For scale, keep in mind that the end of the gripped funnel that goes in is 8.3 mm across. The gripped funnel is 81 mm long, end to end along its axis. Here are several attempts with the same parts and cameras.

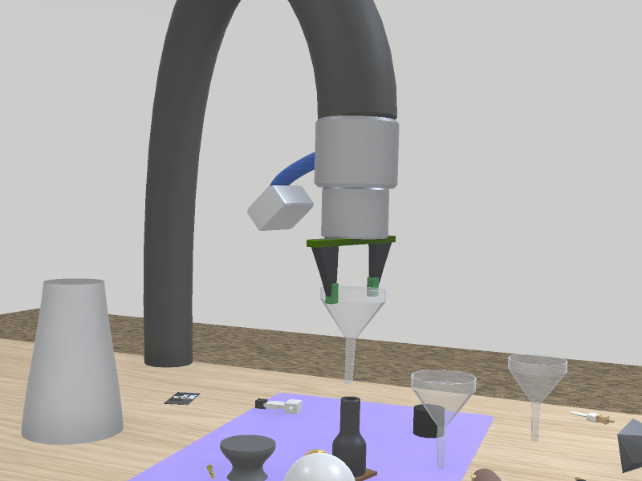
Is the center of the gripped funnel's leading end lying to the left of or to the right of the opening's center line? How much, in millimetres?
2.1 mm left
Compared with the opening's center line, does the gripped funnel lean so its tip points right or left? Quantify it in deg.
2 degrees left
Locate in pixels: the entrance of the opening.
(350, 398)
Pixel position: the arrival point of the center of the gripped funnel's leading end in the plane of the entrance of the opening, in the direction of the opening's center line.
(348, 397)
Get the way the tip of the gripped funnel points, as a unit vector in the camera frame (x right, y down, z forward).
[-0.05, 1.00, 0.01]

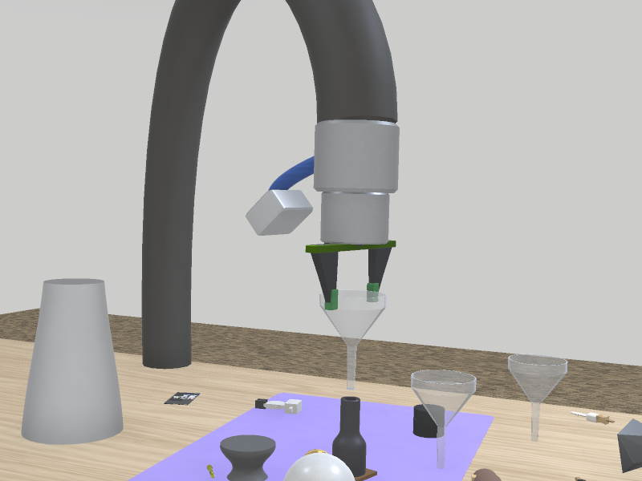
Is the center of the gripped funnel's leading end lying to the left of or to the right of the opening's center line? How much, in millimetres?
0.0 mm
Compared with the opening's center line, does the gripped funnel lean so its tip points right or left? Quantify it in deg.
0 degrees
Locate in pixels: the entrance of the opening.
(350, 398)
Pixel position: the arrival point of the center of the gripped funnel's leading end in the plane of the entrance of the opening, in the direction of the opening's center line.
(350, 398)
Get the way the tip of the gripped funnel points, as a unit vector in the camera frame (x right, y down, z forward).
[-0.02, 1.00, 0.05]

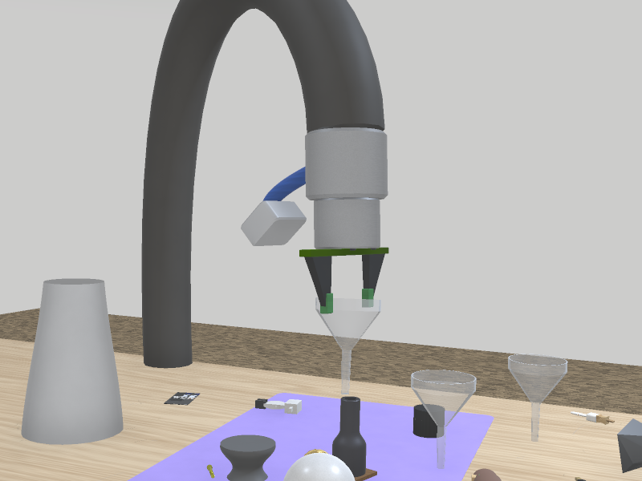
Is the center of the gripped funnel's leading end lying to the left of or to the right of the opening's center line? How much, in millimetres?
4.7 mm left
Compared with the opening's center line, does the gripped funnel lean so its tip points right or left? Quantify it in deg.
1 degree left
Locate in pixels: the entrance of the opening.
(350, 398)
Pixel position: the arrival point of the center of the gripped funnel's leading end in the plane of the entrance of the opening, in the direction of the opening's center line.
(345, 397)
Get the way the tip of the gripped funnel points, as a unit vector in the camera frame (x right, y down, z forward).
[-0.04, 1.00, -0.07]

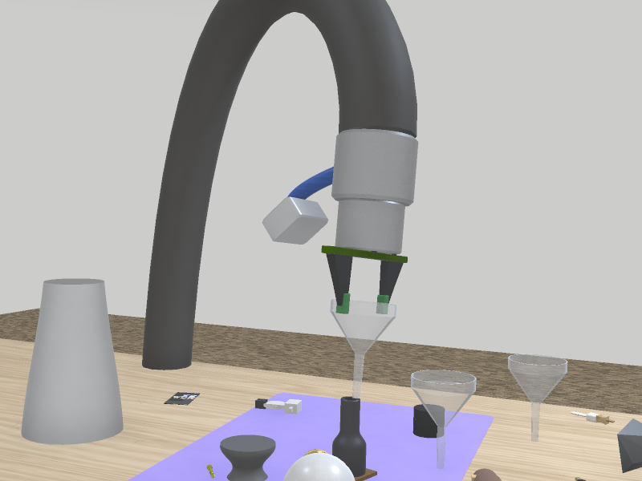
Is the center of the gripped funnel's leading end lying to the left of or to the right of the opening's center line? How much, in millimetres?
4.7 mm right
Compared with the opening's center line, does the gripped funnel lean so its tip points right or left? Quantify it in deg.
3 degrees left
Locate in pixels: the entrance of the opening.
(350, 398)
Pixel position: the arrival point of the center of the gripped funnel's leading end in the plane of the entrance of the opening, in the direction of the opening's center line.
(356, 398)
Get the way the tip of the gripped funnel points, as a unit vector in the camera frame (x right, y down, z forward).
[-0.08, 1.00, -0.04]

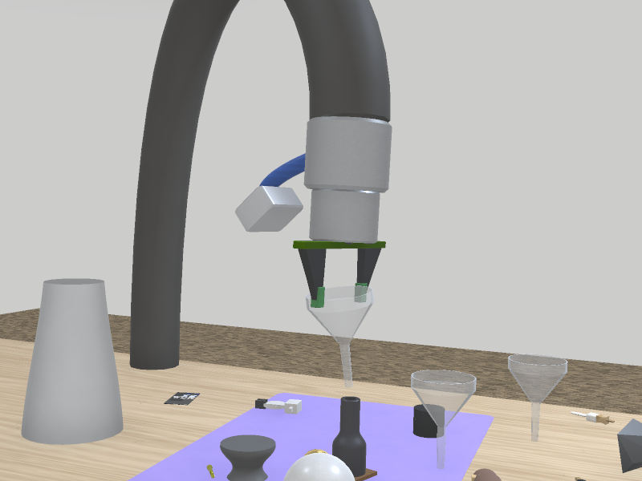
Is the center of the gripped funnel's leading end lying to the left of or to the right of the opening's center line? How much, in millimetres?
1.6 mm left
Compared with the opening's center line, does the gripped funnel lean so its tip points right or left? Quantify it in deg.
7 degrees right
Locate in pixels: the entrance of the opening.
(350, 398)
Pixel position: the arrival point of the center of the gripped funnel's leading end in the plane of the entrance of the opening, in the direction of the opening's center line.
(348, 398)
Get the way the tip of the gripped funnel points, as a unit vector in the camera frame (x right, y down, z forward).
[0.11, 0.99, 0.13]

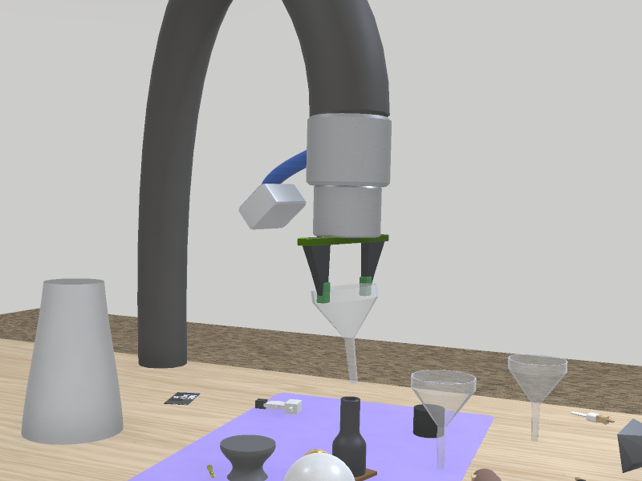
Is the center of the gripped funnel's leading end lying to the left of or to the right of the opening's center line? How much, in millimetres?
2.5 mm right
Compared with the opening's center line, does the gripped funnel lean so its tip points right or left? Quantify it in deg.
7 degrees right
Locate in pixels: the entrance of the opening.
(350, 398)
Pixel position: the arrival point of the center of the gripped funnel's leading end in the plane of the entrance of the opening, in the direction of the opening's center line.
(353, 398)
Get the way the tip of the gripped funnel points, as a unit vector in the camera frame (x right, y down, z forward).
[0.10, 0.99, 0.01]

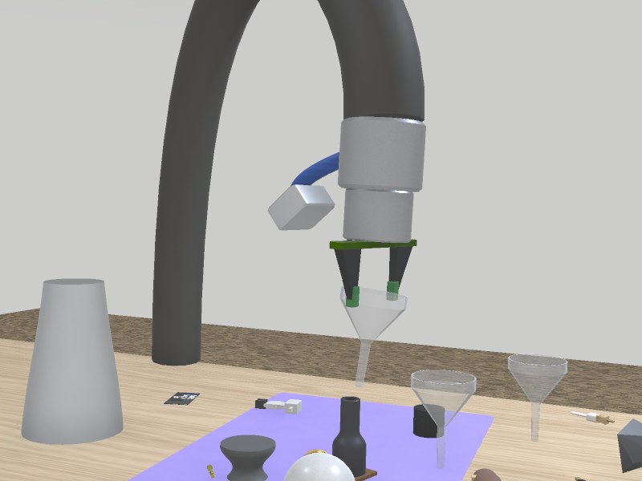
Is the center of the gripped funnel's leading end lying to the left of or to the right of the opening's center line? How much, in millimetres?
6.7 mm right
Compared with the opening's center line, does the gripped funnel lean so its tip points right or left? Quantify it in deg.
8 degrees left
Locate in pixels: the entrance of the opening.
(350, 398)
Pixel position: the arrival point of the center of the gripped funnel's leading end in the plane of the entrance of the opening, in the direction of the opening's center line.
(358, 399)
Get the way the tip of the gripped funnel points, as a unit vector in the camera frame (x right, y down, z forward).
[-0.16, 0.99, 0.02]

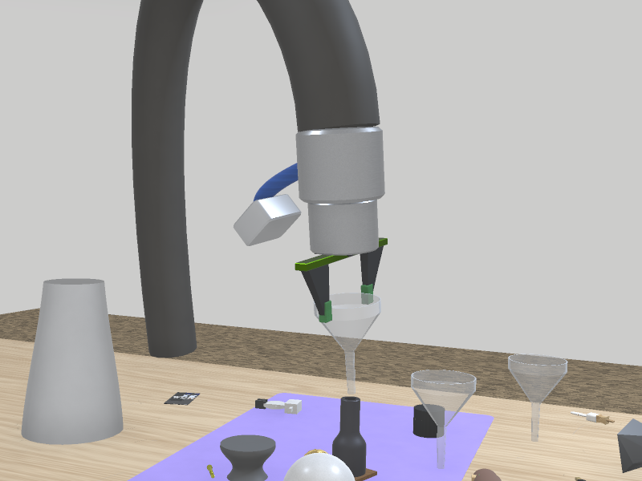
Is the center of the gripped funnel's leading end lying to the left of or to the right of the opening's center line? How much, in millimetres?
0.8 mm right
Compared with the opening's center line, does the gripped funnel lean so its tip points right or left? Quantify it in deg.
4 degrees right
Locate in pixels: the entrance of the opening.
(350, 398)
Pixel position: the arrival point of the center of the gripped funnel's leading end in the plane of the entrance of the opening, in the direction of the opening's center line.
(351, 397)
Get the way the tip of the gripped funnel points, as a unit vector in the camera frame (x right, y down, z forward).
[0.05, 0.99, 0.16]
